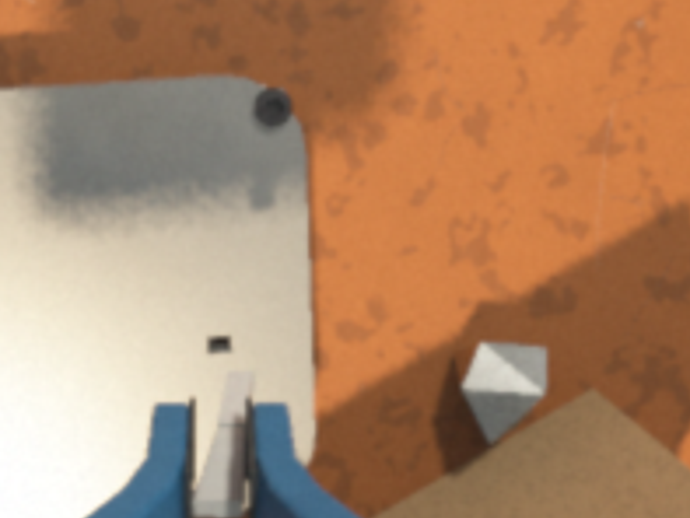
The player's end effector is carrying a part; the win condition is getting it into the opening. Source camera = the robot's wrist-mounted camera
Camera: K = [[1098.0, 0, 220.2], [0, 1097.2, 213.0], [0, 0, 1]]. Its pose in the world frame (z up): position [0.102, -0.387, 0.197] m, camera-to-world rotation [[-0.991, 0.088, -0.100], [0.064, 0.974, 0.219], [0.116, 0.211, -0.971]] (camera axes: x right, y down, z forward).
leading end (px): (240, 379)
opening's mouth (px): (219, 344)
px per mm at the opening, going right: 5.6
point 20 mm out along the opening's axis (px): (233, 385)
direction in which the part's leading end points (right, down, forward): [0.10, -0.34, 0.94]
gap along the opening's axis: 29.6 mm
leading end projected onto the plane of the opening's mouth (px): (218, 319)
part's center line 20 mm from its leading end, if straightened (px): (260, 432)

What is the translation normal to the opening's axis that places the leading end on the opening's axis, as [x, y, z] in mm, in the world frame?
[0.1, 4.7, 0.0]

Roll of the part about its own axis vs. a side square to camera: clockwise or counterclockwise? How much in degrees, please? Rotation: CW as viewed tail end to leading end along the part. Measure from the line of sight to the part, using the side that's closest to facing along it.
Can't tell exactly from this view: probably between 24° clockwise and 17° counterclockwise. I'd look again from closer, or from another side.

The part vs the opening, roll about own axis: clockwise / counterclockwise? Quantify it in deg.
Can't tell exactly from this view: probably between 20° clockwise and 20° counterclockwise. A closer look or another angle would help.

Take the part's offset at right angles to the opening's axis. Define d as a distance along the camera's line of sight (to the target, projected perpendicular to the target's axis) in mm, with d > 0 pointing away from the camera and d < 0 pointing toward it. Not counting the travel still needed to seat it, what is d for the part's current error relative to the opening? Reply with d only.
-4.5

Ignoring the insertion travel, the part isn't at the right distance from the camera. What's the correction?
Move it farther from the camera.

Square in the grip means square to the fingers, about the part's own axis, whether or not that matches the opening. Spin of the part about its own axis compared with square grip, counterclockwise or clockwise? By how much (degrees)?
Unclear from this view: somewhere between 14° clockwise and 27° counterclockwise. A closer look or another angle would help.

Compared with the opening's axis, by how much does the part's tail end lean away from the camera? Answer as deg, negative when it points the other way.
+3

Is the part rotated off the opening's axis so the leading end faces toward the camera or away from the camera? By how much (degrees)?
3° toward
